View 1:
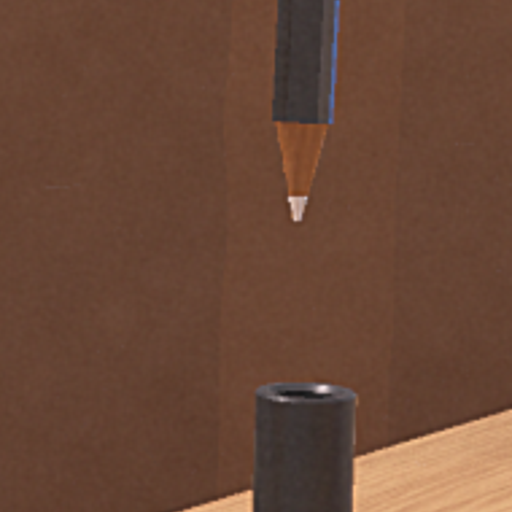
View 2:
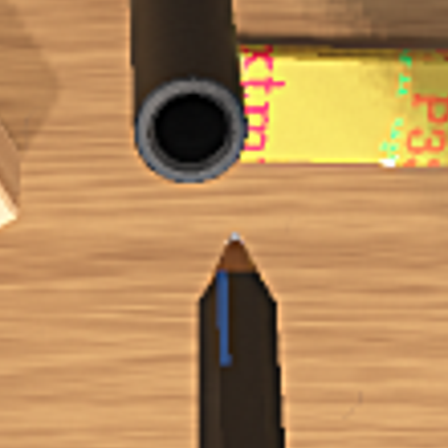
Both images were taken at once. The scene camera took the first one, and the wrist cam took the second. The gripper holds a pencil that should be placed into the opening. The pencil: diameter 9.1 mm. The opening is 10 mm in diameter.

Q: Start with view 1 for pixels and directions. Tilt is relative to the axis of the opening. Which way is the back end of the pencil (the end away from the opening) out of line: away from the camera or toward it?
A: Away from the camera
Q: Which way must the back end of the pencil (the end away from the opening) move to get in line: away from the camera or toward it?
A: Toward it
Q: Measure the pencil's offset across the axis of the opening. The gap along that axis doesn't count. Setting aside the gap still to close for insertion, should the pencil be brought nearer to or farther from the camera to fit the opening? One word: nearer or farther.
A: farther
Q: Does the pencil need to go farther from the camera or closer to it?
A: Farther from the camera, by 3.7 mm.
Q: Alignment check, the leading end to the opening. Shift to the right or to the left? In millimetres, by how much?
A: Right, 2.2 mm
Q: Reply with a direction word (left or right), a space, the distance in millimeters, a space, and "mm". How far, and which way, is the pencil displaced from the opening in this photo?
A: left 2.2 mm
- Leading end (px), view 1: [296, 221]
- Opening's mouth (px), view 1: [305, 391]
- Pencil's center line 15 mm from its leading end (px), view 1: [302, 121]
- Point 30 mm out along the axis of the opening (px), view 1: [312, 195]
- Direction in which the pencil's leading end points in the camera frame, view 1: [-0.05, 1.00, 0.04]
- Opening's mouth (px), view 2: [191, 132]
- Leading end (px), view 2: [234, 234]
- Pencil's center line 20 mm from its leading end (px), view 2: [237, 325]
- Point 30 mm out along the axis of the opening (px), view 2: [201, 251]
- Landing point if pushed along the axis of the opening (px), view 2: [223, 131]
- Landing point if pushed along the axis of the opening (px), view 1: [291, 394]
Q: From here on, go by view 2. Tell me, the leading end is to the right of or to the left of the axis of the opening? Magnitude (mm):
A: Right, 4.3 mm
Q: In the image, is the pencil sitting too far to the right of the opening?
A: Yes
